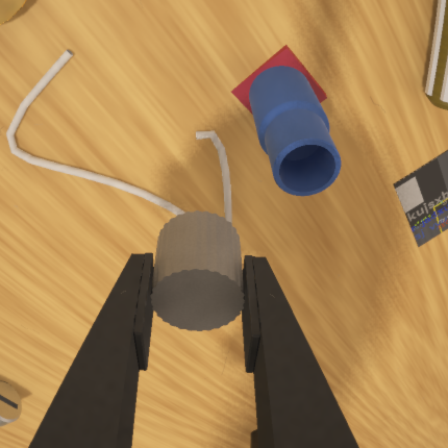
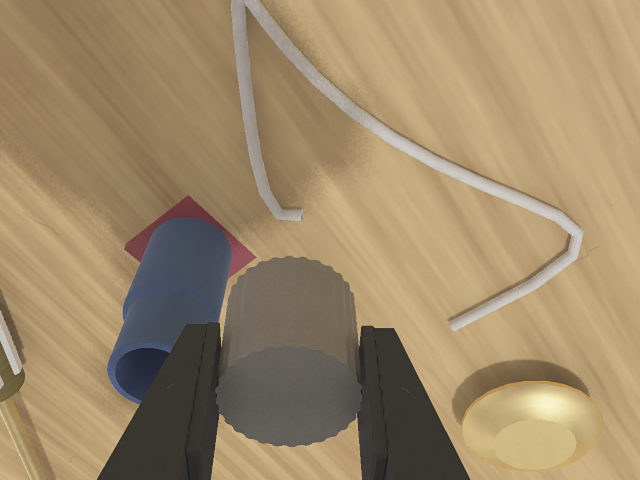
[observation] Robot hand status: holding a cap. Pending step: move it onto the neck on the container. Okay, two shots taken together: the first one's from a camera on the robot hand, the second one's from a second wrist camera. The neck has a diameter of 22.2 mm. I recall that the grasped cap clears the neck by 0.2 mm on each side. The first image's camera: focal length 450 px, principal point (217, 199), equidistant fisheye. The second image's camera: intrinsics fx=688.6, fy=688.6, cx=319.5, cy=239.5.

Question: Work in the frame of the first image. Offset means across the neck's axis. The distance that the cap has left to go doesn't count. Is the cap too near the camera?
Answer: No
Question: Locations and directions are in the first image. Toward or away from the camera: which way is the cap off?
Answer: Away from the camera
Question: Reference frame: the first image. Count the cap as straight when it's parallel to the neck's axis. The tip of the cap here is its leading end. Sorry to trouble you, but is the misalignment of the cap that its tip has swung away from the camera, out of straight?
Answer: Yes
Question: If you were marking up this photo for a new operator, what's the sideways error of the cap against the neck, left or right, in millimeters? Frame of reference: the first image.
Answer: Left, 39 mm
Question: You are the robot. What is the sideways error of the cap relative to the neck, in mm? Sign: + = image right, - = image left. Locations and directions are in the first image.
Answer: -39 mm
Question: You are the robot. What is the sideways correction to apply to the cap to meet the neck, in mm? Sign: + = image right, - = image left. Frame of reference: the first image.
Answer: +39 mm
